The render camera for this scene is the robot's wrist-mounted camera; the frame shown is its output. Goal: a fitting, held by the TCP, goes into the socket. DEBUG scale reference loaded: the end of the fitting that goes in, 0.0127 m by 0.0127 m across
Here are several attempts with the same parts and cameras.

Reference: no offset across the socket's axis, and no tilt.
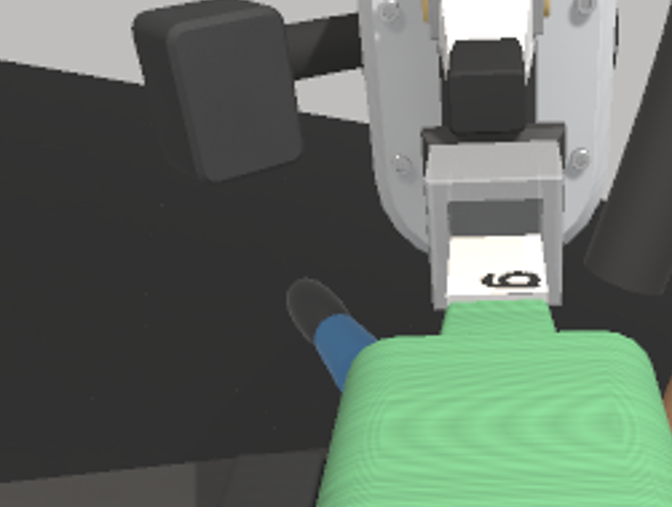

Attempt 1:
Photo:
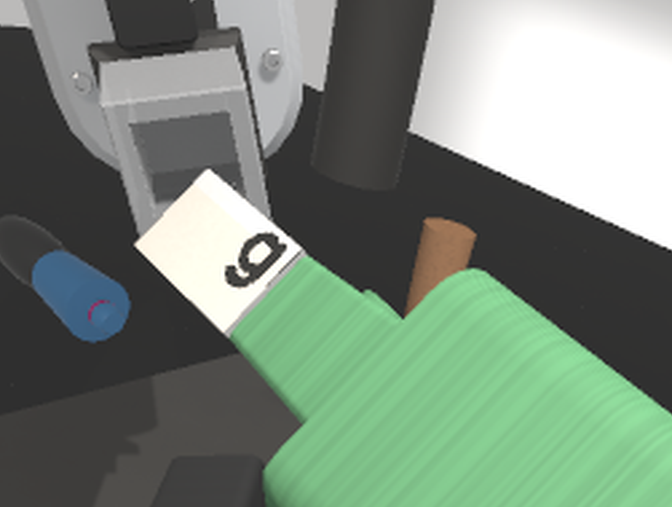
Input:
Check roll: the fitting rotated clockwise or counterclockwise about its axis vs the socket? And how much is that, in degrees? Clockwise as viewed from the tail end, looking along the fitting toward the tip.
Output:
Counterclockwise, 27.4°
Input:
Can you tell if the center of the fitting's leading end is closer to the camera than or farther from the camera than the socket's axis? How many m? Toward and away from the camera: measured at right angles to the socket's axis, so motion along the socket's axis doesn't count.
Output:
Closer, 0.0044 m
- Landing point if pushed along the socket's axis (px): x=183, y=136

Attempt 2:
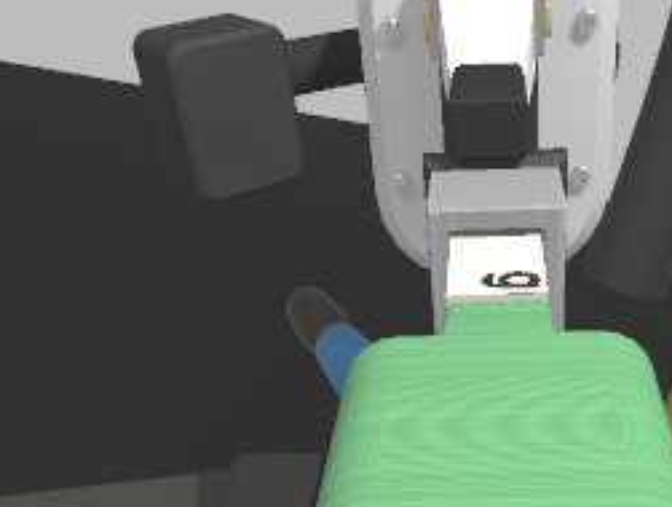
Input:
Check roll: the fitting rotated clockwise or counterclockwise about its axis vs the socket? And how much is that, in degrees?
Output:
0.0°
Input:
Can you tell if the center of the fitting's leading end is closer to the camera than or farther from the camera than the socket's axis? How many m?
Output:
Closer, 0.0033 m
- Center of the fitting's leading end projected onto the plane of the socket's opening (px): x=496, y=254

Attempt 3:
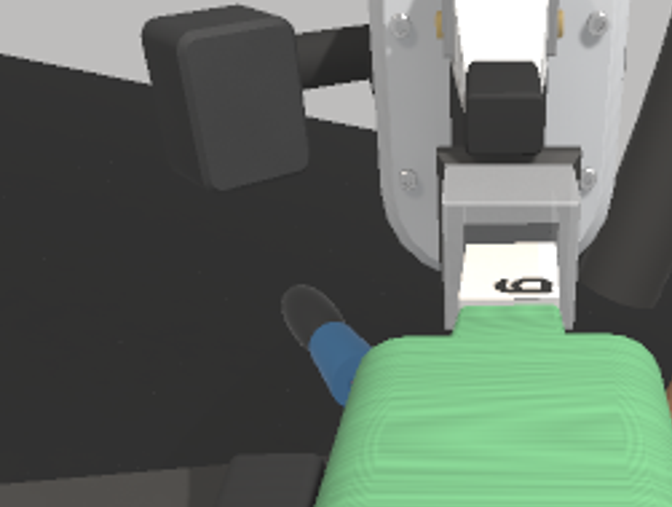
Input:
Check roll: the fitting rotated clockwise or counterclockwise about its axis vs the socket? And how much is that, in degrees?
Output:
Counterclockwise, 1.7°
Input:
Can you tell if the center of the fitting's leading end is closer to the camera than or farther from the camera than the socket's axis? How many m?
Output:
Closer, 0.0016 m
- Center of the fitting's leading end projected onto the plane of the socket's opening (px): x=510, y=259

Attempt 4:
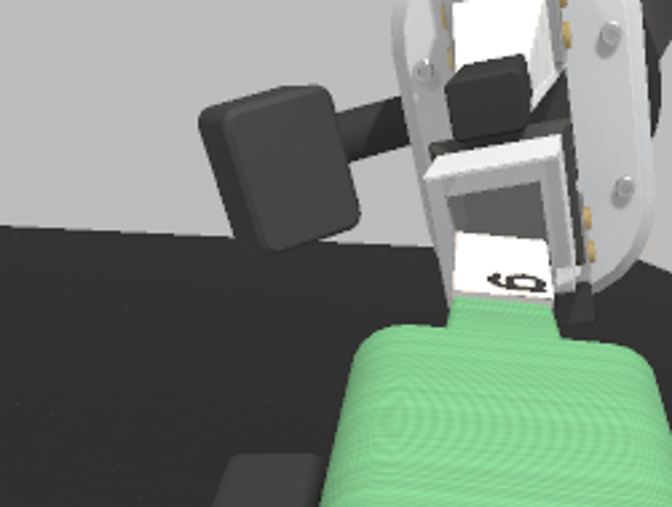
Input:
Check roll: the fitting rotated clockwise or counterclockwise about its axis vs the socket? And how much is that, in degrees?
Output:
Clockwise, 16.4°
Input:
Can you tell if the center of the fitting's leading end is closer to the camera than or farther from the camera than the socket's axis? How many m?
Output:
Farther, 0.0023 m
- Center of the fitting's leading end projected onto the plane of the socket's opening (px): x=502, y=253

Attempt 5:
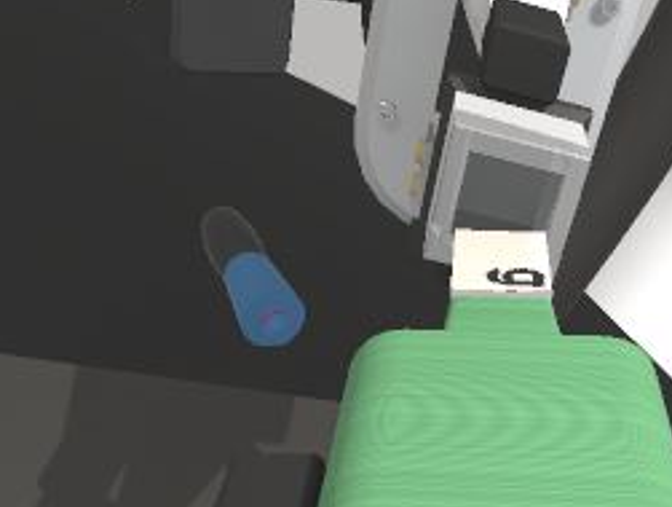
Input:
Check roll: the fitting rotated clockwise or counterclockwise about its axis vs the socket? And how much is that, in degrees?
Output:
Counterclockwise, 12.0°
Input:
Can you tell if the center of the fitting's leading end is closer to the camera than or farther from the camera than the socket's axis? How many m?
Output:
Farther, 0.0051 m
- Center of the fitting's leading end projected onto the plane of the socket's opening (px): x=497, y=244

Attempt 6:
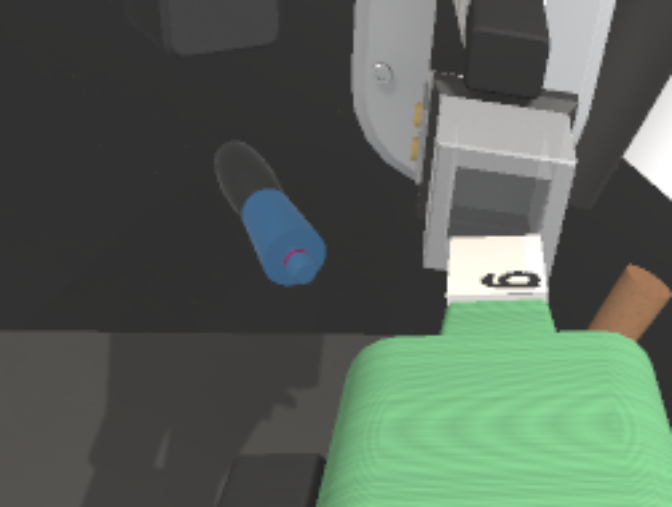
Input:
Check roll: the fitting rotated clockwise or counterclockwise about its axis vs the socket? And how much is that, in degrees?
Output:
Counterclockwise, 10.8°
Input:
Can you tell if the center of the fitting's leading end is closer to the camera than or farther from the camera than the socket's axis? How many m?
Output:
Farther, 0.0017 m
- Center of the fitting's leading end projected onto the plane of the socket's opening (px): x=494, y=228
